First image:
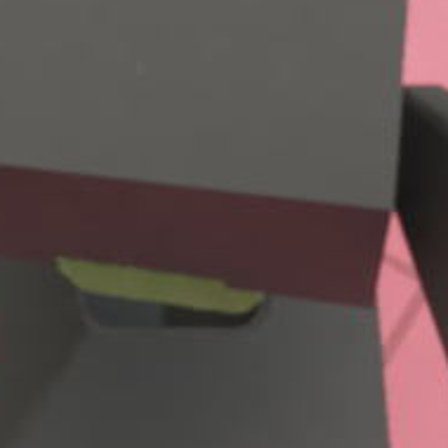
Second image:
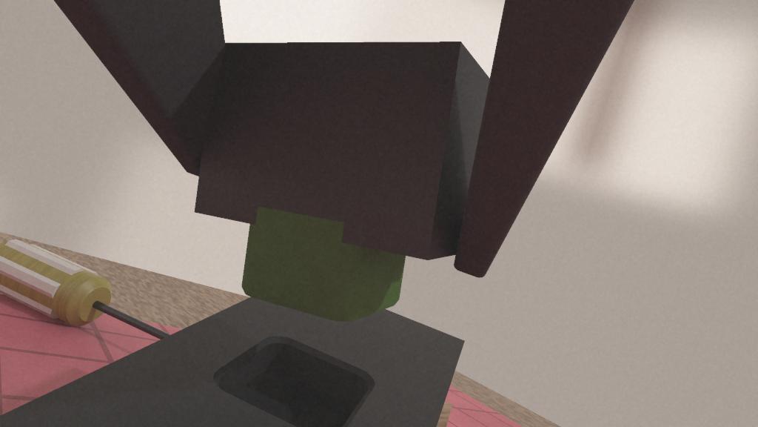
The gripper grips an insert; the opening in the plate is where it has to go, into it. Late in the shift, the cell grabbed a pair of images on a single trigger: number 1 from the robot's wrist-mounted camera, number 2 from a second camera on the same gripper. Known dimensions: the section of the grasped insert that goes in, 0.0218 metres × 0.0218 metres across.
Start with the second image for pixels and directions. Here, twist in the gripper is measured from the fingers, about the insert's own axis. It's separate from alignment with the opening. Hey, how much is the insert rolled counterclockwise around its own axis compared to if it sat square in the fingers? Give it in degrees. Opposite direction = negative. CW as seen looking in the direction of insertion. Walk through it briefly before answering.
Across its tip, its midline runs from x=276, y=285 to x=375, y=312
Square in the fingers, that would run from x=270, y=287 to x=379, y=310
So it's rolled about 10° clockwise
Answer: -10

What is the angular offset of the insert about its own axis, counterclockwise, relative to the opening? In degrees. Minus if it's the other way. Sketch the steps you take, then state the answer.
Across its tip, its midline runs from x=276, y=285 to x=375, y=312
Matched to the opening, that would run from x=270, y=287 to x=379, y=310
So it's rolled about 10° clockwise
Answer: -10

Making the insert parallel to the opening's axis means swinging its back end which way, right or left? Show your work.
Tip at x=323, y=298
30 mm back along its center line: x=347, y=127
If it were straight, that would be at x=370, y=131
The difference has a component of 23.9 px left
At about 5.96 px/mm, that's 23.9 / 5.96 = 4.0 mm
Its back end leans asin(4.0 / 30) = 8° that way, so its tip points right
Answer: right

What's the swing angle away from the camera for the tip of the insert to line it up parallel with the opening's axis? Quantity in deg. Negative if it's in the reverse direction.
+8
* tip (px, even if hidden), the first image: x=177, y=207
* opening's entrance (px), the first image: x=172, y=236
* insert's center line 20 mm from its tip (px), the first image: x=147, y=139
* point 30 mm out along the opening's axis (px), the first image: x=182, y=174
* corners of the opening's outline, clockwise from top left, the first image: x=86, y=151, x=257, y=151, x=265, y=326, x=83, y=326
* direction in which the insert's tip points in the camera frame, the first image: [0.17, 0.43, 0.89]
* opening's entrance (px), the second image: x=300, y=378
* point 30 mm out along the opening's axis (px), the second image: x=344, y=222
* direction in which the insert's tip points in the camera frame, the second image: [-0.15, 0.99, 0.04]
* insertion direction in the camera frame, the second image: [-0.28, 0.94, 0.17]
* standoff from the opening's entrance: 15.9 mm
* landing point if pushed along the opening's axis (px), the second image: x=300, y=378
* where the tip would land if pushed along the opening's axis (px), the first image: x=173, y=235
